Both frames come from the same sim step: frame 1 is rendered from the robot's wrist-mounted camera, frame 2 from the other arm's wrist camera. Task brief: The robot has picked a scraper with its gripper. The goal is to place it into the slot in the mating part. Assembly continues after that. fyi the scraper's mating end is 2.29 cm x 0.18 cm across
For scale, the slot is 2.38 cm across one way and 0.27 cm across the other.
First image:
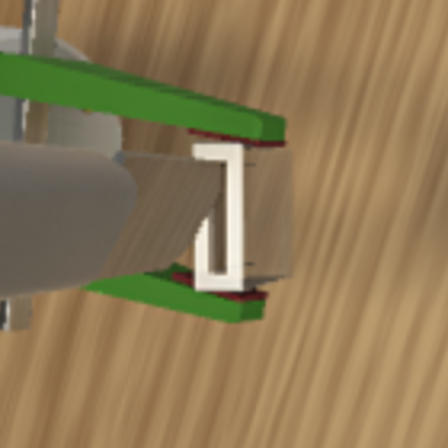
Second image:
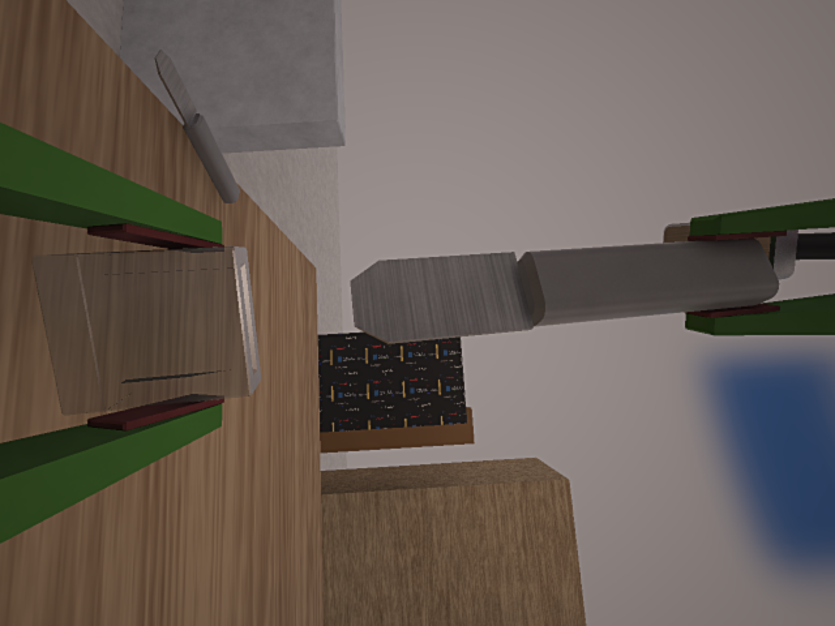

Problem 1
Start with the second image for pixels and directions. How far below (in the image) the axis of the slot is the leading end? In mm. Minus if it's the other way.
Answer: -2

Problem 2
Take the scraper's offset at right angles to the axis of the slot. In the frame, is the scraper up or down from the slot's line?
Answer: It's up from the line in the frame.

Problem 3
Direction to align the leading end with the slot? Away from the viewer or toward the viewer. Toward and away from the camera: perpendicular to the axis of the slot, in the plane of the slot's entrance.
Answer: toward

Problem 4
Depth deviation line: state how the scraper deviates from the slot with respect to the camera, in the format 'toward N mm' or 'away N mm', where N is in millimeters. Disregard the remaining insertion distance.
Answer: away 7 mm

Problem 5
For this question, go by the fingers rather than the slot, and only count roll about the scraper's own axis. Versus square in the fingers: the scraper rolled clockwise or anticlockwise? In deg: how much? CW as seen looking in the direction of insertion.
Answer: clockwise, 30°

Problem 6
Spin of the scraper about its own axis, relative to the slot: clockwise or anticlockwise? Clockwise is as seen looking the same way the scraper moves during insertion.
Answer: clockwise

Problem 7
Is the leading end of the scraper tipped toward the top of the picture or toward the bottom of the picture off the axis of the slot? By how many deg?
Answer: down, 1°
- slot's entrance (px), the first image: (217, 216)
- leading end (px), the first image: (206, 214)
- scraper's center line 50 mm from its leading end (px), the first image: (77, 218)
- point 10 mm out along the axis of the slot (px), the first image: (200, 218)
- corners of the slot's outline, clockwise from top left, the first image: (211, 163), (223, 163), (223, 270), (212, 270)
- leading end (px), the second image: (352, 303)
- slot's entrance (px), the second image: (249, 319)
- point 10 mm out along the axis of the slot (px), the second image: (294, 316)
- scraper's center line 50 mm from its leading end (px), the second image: (533, 288)
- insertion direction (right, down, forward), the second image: [-0.98, 0.07, -0.17]
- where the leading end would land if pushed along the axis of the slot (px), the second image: (254, 310)
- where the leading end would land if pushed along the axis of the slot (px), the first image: (247, 211)
